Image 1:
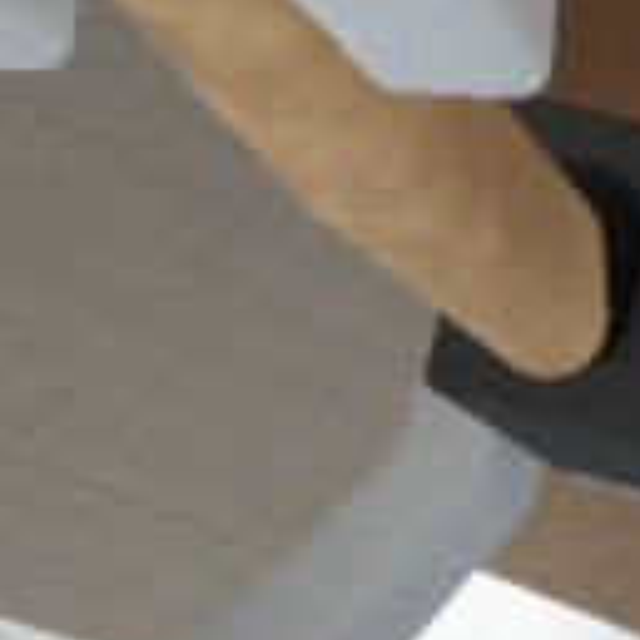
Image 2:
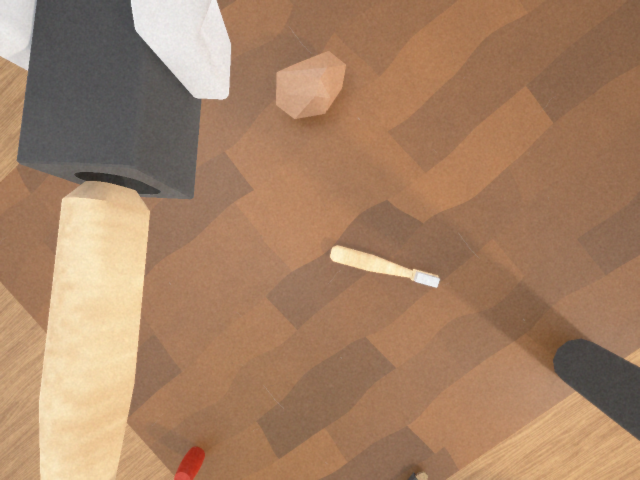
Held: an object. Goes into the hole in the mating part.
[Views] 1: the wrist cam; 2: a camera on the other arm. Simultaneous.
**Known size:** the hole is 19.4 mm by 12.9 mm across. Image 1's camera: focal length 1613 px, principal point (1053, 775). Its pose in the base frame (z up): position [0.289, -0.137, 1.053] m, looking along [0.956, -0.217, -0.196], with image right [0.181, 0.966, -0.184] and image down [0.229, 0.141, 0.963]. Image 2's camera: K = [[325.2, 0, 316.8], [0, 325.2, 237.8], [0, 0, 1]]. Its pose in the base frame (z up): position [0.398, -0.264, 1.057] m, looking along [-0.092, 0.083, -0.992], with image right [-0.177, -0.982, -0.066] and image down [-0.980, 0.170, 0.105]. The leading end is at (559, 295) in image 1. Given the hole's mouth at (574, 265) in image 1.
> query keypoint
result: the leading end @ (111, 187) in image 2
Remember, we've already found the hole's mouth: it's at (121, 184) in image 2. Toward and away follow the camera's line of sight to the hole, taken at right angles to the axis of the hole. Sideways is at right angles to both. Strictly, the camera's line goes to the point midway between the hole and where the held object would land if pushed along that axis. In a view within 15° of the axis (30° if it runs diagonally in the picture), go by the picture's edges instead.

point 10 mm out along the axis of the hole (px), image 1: (538, 226)
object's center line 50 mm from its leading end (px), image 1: (294, 35)
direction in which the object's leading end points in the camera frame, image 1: [0.01, 0.01, 1.00]
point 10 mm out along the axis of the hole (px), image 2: (116, 229)
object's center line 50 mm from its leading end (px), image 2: (86, 435)
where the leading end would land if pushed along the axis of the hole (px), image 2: (112, 180)
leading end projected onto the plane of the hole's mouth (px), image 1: (564, 299)
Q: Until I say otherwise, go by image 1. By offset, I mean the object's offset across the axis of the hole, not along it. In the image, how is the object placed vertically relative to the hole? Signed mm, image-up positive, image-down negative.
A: -3 mm
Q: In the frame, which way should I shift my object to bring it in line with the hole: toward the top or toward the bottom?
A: top
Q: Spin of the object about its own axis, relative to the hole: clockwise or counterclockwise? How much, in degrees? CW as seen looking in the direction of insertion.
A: counterclockwise, 18°
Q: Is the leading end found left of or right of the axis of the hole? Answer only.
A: left
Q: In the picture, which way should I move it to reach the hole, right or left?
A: right
